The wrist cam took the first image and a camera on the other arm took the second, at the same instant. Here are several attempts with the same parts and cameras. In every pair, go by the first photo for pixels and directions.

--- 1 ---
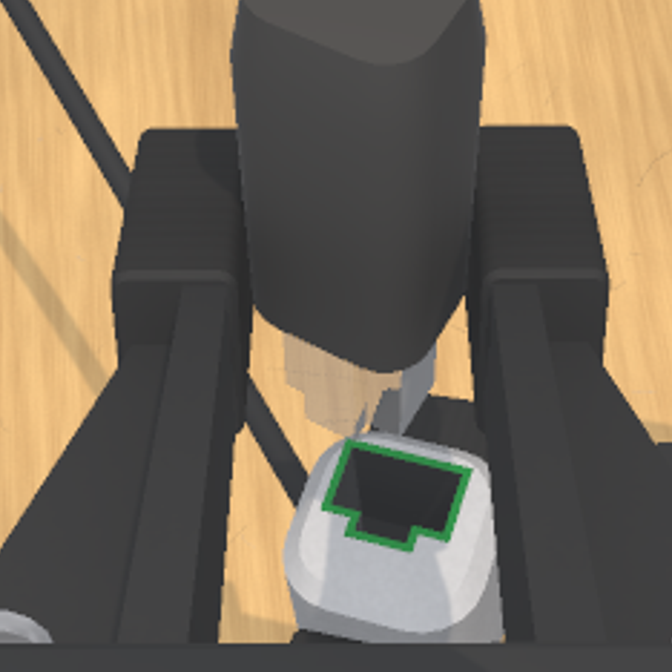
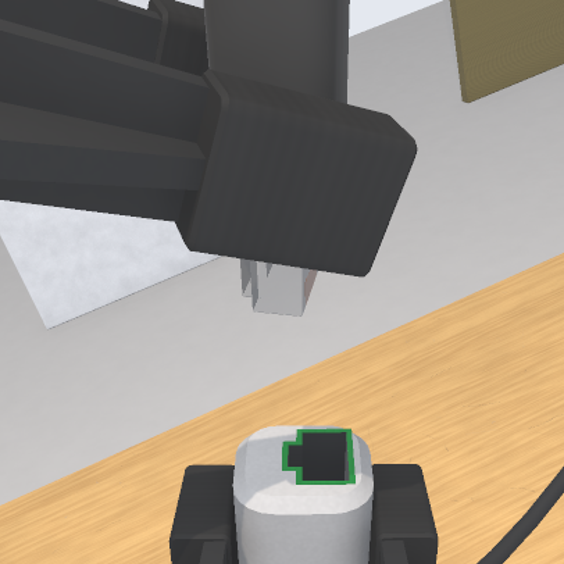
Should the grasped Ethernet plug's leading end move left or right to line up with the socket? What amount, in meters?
0.0023 m right
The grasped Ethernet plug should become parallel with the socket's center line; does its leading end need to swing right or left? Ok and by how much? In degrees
4 deg right
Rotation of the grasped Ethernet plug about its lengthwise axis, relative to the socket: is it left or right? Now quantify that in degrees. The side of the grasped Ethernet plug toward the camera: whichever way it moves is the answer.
11 deg left
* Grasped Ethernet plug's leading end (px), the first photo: (360, 385)
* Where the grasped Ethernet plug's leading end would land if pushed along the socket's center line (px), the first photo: (379, 534)

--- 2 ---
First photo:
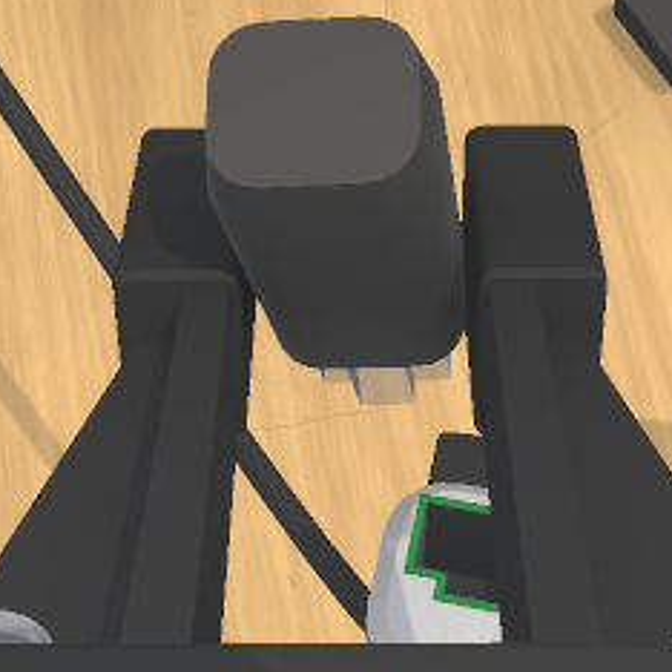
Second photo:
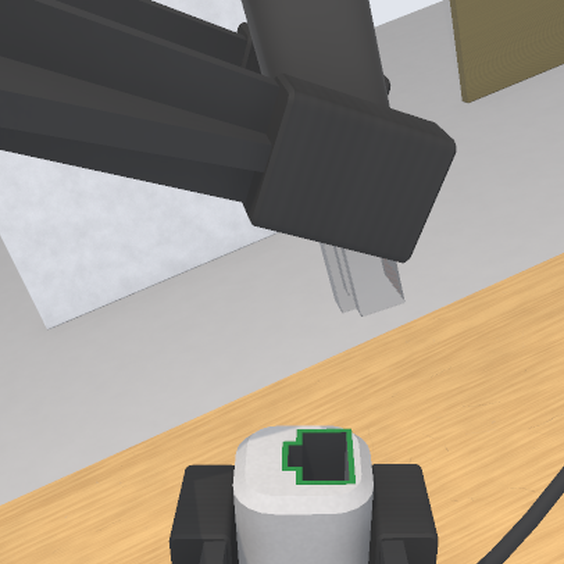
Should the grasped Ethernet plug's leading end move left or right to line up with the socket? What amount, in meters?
0.0101 m right
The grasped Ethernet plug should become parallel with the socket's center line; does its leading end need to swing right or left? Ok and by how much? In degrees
5 deg left
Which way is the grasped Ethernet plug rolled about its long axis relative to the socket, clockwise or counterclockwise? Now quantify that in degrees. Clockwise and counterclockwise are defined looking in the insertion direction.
11 deg counterclockwise
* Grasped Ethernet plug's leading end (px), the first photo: (388, 347)
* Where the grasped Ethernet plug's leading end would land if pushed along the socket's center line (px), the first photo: (385, 462)

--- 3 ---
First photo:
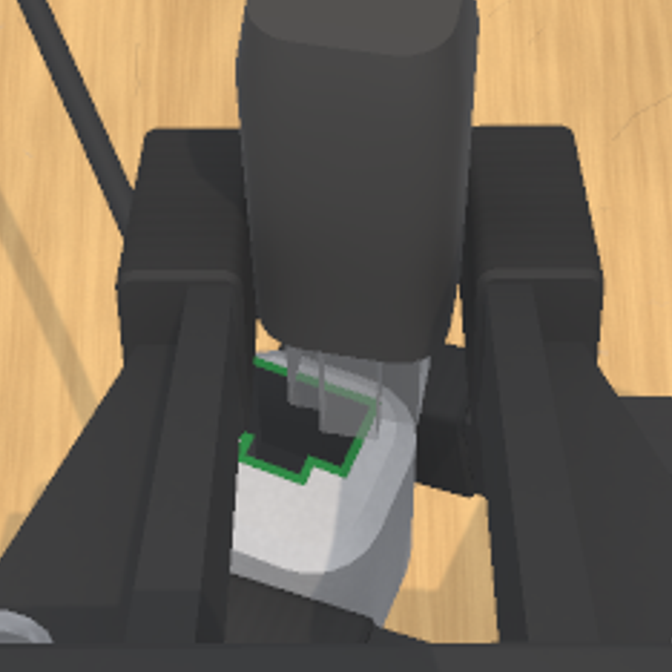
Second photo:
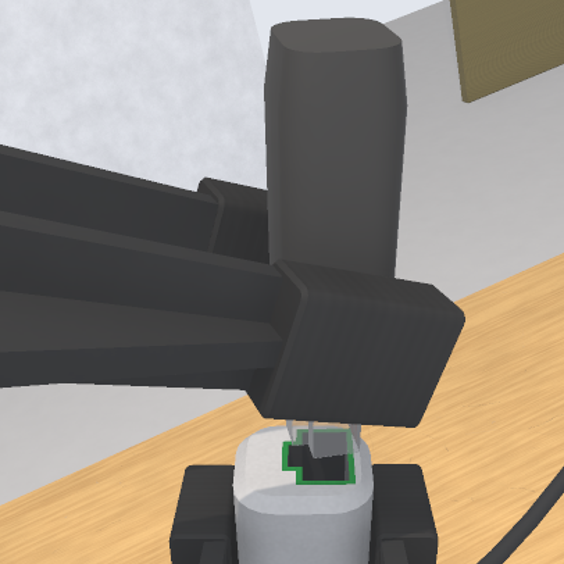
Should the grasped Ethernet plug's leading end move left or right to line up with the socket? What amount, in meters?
0.0060 m left
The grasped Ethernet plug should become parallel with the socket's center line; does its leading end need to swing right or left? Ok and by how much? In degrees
0 deg
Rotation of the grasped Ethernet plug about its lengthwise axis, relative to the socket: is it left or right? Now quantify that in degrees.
12 deg right
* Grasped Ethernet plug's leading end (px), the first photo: (360, 385)
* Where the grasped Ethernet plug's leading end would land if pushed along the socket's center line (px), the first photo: (360, 437)
